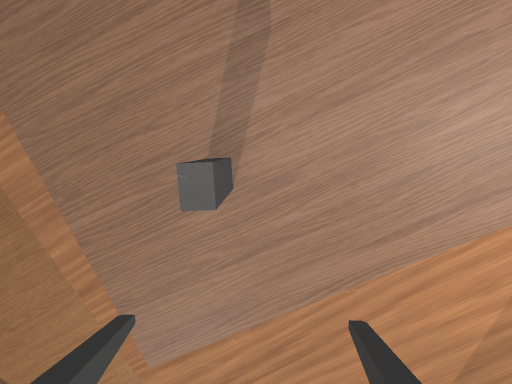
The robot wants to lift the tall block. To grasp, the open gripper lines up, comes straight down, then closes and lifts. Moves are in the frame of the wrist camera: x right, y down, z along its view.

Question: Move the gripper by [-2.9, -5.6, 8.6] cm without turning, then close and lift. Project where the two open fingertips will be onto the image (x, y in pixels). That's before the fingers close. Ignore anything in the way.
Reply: [148, 188] and [268, 189]

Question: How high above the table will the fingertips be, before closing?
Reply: 5.4 cm

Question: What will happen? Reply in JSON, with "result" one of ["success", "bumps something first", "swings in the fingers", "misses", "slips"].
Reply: {"result": "success"}

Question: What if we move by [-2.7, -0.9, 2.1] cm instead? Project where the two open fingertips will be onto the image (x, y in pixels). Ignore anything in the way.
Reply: [100, 281] and [278, 284]

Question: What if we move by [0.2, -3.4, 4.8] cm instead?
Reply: [175, 224] and [324, 226]

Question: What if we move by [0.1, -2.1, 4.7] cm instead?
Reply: [172, 247] and [323, 249]

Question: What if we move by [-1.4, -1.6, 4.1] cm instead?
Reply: [143, 257] and [299, 260]

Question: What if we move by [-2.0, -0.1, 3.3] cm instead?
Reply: [125, 287] and [289, 291]

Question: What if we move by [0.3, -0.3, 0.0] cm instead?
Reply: [143, 311] and [357, 317]

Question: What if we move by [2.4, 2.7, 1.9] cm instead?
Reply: [202, 355] and [385, 361]
